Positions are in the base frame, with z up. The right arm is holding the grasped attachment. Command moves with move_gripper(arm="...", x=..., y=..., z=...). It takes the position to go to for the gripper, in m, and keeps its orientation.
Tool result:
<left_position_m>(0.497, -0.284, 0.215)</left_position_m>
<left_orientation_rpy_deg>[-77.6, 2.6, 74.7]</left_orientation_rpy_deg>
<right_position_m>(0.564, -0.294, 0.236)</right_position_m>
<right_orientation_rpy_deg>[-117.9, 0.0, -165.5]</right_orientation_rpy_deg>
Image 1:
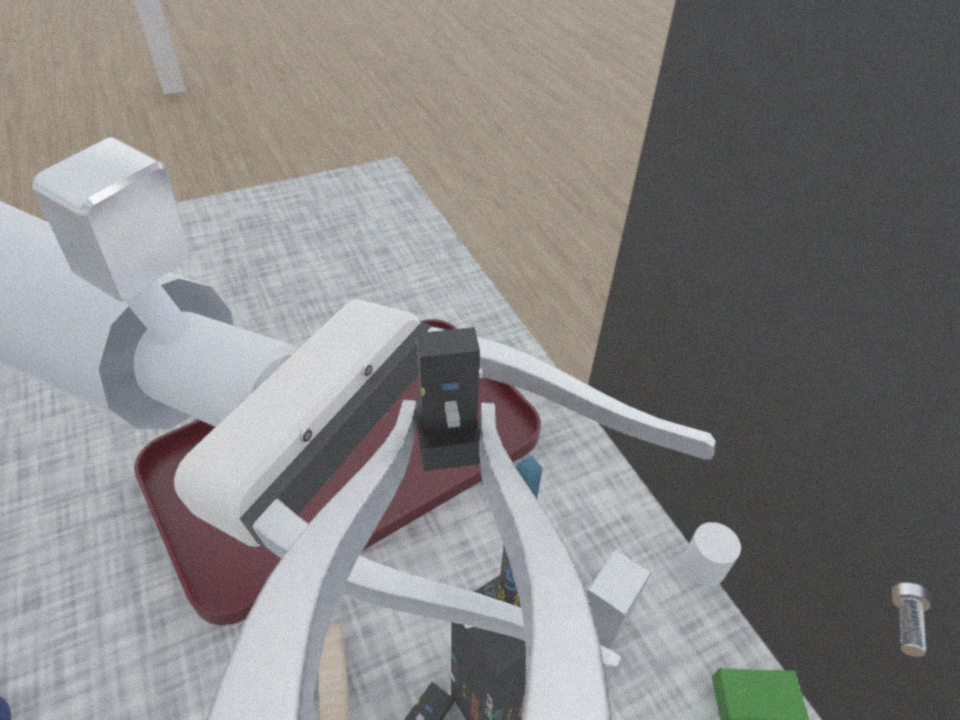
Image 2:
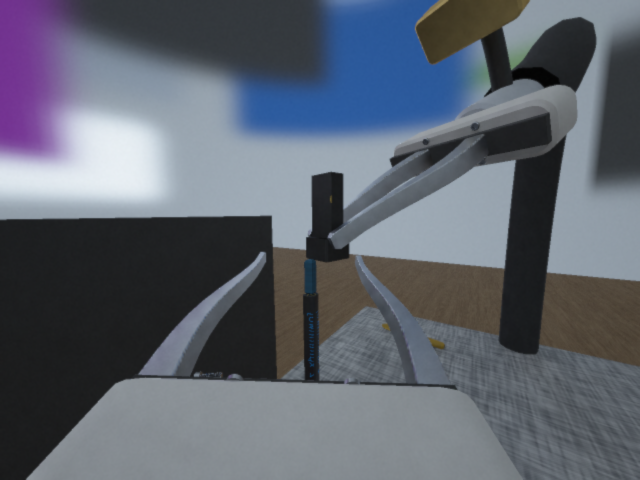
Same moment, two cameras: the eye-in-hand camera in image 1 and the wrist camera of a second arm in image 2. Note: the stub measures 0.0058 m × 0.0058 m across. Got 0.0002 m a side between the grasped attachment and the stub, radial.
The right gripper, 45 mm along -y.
move_gripper(arm="right", x=0.564, y=-0.339, z=0.236)
